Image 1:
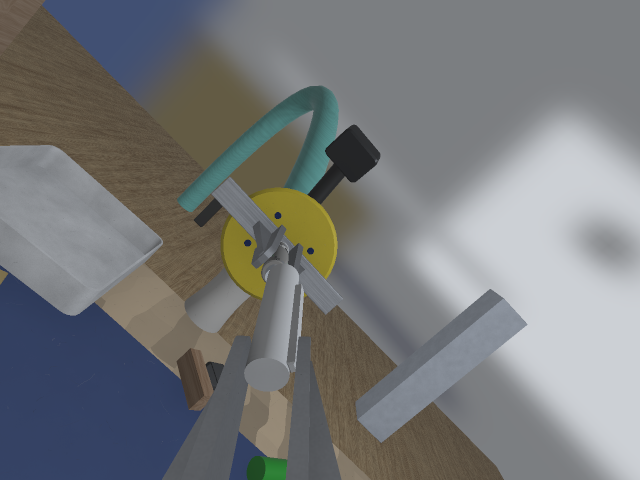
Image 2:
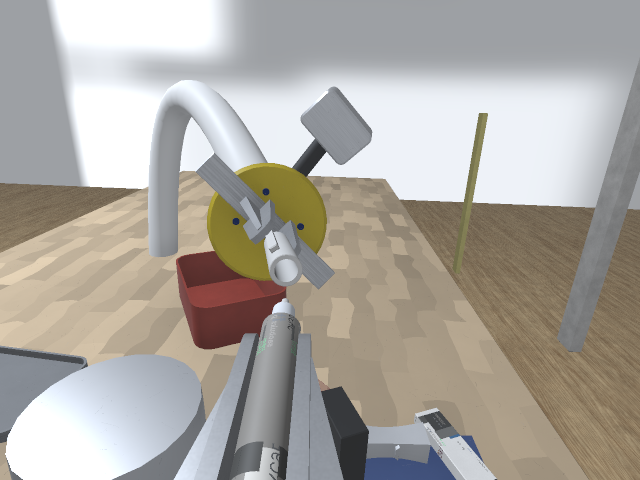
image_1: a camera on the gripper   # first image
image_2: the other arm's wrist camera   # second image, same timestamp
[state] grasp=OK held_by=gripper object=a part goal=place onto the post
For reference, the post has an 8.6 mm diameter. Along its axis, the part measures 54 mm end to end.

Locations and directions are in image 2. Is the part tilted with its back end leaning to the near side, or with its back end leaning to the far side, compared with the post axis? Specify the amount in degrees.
Far side, 17°
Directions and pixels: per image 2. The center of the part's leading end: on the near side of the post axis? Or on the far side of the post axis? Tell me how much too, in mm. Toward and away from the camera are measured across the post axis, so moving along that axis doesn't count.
Near side, 6.3 mm
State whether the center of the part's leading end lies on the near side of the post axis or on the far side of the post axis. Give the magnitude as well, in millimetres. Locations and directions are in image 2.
Near side, 6.3 mm
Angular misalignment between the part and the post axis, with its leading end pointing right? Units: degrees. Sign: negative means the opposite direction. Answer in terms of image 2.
8
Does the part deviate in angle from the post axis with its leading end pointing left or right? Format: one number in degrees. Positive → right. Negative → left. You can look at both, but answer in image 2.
8
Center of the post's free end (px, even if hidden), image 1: (272, 280)
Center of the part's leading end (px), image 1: (283, 276)
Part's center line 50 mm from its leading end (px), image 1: (268, 365)
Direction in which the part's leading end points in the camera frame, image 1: [0.00, -0.43, 0.90]
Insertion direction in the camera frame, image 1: [-0.07, -0.13, 0.99]
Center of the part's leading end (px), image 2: (286, 270)
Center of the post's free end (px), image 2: (285, 301)
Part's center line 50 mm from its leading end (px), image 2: (277, 245)
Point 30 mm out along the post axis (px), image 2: (291, 260)
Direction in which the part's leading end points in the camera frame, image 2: [0.18, 0.18, -0.97]
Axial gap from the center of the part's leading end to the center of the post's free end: 10.9 mm
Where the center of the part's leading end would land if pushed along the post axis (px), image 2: (283, 286)
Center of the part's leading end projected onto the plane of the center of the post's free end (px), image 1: (284, 271)
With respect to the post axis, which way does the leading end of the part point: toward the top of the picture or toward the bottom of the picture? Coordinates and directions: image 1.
Up
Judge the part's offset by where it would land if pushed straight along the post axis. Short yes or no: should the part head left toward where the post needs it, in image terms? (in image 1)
Yes
